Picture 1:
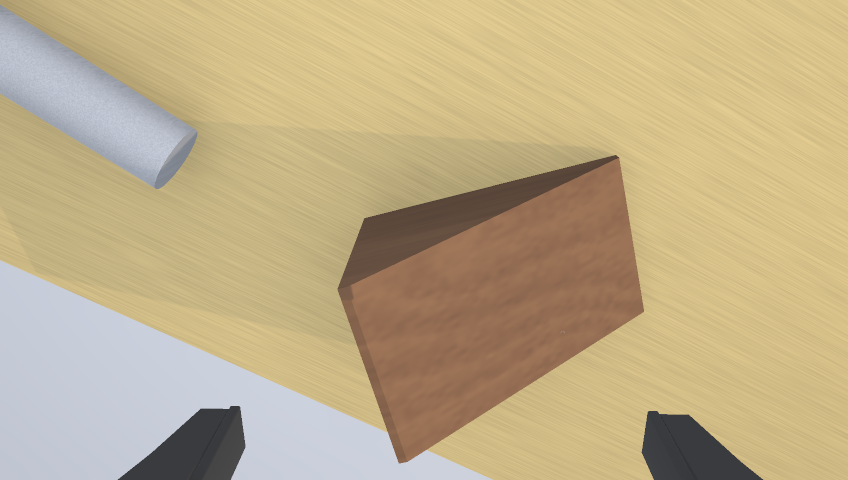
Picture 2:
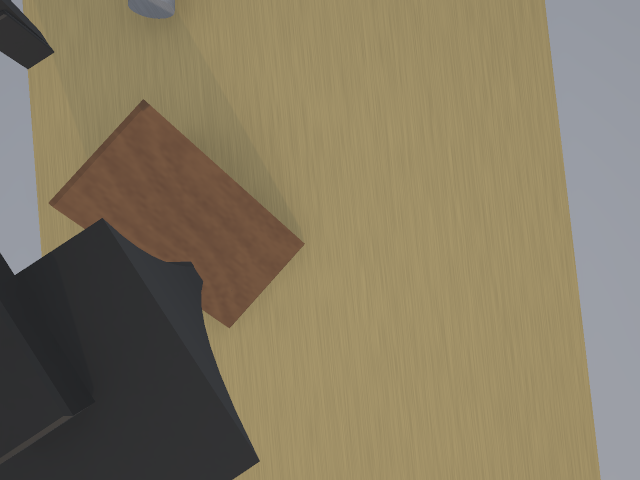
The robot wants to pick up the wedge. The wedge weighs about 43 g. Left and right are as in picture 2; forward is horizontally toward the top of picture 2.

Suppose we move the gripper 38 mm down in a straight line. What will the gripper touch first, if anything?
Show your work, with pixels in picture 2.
Path of the gripper's tip: [109, 165] to [154, 185]
Height above the table: 68 mm to 30 mm
Nothing is in the way.
Answer: Nothing
